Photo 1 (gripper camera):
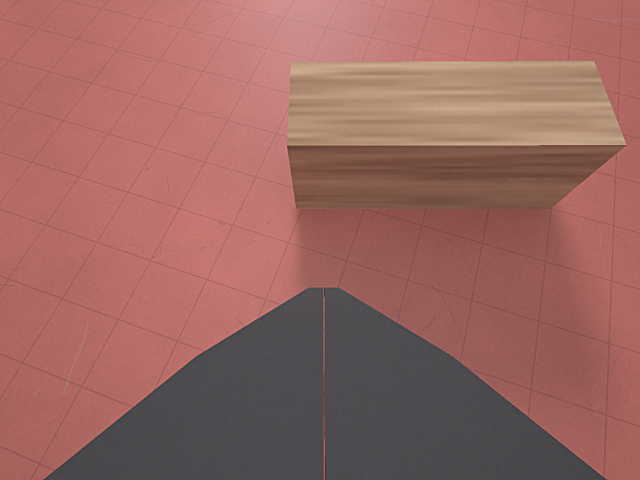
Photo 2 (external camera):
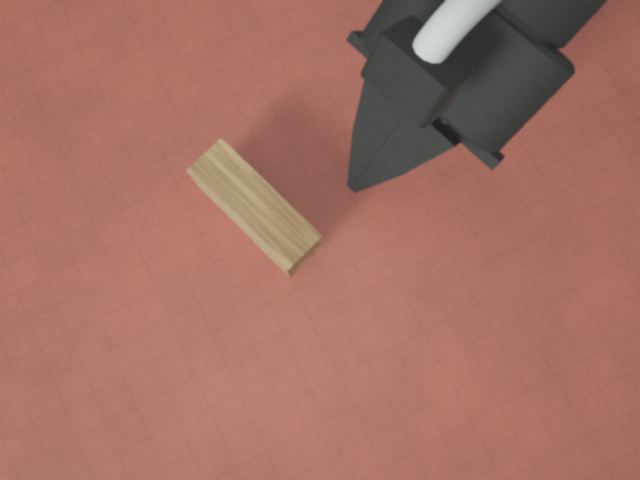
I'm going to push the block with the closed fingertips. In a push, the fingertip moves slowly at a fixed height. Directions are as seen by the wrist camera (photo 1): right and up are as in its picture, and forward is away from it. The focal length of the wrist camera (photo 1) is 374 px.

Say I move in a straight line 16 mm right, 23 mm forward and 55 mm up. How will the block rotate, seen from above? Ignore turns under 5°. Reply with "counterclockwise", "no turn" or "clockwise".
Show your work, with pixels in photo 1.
The push goes from (323, 294) to (378, 94).
In photo 1, it goes mostly up.
The center of mass is at (431, 141). Projected to the push's height, it's at (436, 130).
The push's line passes left of the center of mass.
Pushing up, left of the center of mass, turns it clockwise.
Answer: clockwise

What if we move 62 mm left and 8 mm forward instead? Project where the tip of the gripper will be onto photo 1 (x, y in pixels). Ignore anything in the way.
(79, 290)

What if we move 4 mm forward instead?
(323, 292)

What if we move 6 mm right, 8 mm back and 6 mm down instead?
(354, 330)

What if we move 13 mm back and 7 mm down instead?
(324, 338)
